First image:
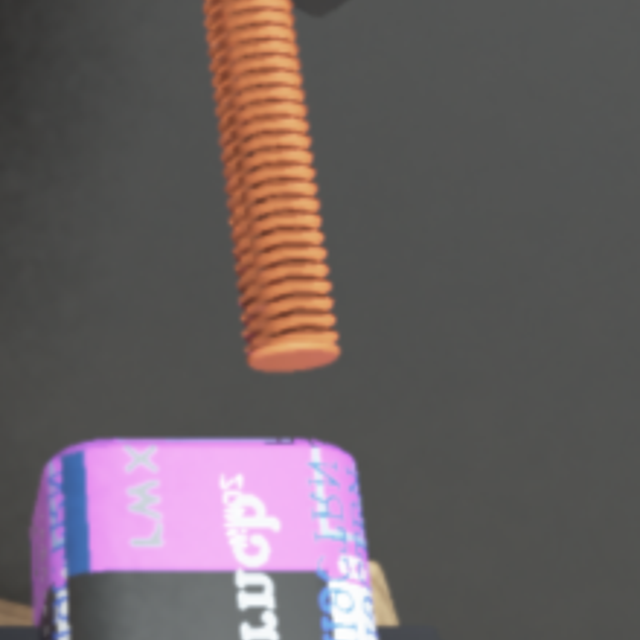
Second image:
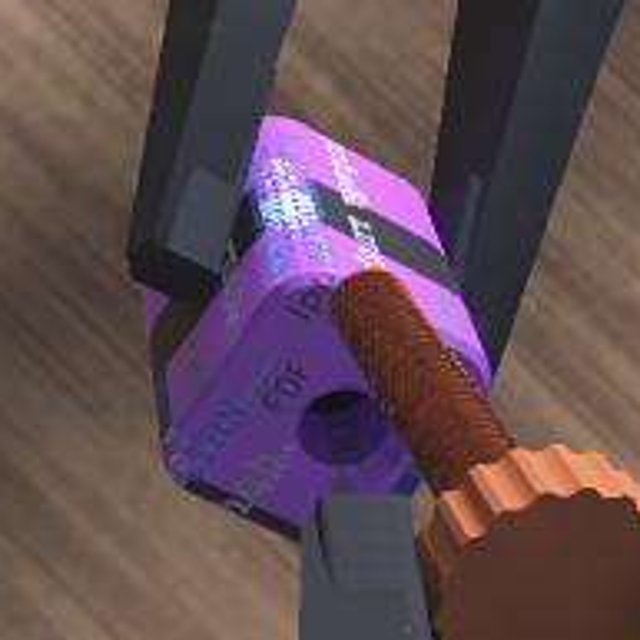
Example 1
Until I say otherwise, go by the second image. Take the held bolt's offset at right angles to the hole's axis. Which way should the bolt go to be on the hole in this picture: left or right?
left
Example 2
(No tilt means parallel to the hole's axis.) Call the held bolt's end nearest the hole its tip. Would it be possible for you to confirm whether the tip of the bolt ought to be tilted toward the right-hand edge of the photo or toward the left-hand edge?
It ought to be tilted toward the right-hand edge.
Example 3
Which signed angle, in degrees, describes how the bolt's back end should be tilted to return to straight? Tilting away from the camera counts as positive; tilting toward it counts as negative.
+3.0°
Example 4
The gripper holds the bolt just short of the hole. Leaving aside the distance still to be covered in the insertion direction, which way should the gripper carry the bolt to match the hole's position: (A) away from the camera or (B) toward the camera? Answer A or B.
A
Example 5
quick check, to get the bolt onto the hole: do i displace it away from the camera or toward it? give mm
away from the camera, 19 mm
